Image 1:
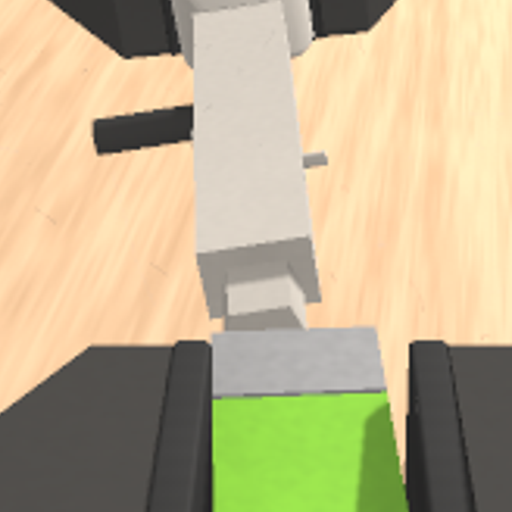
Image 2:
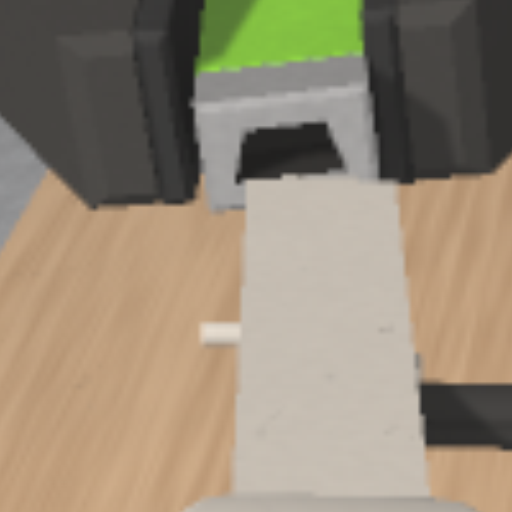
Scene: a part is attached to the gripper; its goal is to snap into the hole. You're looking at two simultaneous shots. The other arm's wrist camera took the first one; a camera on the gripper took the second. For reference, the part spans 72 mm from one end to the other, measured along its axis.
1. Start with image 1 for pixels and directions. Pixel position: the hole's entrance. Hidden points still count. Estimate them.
(292, 367)
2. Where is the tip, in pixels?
(262, 324)
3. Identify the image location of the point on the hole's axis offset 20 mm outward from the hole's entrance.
(274, 178)
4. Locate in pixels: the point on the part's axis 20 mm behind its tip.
(250, 150)
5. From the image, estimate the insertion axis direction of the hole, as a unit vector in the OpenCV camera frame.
[0.07, 0.55, -0.84]
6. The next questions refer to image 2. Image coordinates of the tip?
(318, 195)
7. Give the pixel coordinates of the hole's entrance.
(287, 151)
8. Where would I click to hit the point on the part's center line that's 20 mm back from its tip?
(323, 359)
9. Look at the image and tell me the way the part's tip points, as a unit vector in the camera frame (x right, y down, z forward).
[-0.02, -0.45, 0.89]
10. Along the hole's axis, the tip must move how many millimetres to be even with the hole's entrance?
5.0 mm
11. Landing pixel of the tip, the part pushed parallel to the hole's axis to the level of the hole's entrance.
(317, 162)
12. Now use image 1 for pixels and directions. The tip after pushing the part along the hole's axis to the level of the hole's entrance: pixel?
(266, 378)
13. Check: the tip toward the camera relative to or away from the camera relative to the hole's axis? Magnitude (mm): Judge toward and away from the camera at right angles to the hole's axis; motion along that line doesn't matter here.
away, 0.7 mm
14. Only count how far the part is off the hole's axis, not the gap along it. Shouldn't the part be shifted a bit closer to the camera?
Yes
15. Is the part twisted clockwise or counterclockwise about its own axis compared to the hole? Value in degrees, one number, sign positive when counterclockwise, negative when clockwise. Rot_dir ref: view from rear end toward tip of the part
-9
